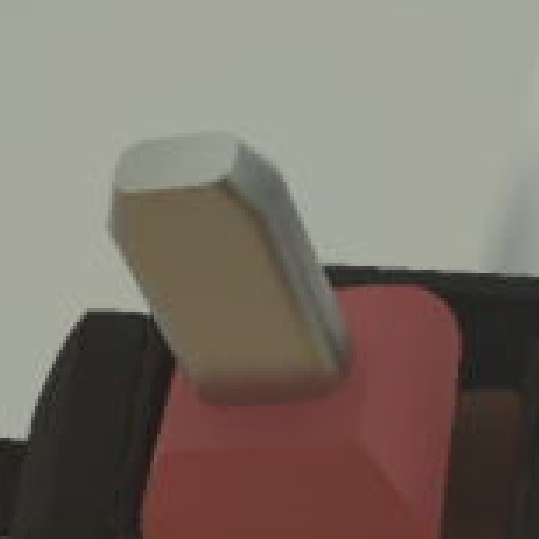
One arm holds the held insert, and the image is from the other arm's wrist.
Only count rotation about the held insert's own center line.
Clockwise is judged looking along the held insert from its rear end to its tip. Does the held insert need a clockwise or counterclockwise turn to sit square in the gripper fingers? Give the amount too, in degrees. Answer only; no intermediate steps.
Counterclockwise, 6.8°
